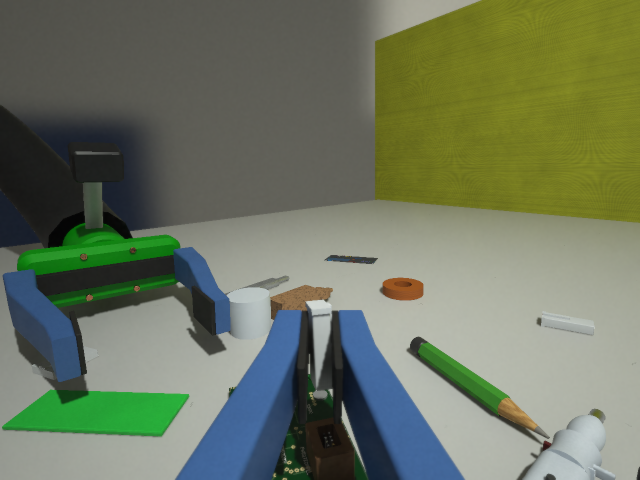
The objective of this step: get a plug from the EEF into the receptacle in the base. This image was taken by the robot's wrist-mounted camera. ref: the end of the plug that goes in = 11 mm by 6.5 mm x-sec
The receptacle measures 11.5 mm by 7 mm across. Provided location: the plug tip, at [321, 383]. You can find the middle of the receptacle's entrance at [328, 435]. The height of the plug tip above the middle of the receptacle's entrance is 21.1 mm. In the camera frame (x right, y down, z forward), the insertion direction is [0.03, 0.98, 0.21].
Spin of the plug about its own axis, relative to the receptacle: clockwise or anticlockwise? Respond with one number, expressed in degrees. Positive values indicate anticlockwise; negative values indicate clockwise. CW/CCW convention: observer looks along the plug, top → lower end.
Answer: -1
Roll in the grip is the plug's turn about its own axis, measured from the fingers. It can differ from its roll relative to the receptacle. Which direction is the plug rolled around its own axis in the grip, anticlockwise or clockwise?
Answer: anticlockwise
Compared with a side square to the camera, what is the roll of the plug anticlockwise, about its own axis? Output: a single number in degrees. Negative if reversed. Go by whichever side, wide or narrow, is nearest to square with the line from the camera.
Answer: 11
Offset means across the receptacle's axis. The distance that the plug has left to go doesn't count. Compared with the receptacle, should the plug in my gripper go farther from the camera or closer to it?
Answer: It should go closer to the camera.
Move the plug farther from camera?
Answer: No
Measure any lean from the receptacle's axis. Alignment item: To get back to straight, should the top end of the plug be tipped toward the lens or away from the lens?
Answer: The top end should be tipped 8° toward the lens.
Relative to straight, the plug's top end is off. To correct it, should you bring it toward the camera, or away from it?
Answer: toward
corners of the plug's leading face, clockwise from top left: [310, 378], [326, 375], [333, 389], [316, 391]
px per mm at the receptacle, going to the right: 2.6
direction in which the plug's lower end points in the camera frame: [0.05, 1.00, 0.08]
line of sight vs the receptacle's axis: 49 degrees
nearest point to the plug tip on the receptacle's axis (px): [327, 386]
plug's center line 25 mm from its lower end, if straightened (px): [319, 321]
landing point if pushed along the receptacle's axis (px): [323, 432]
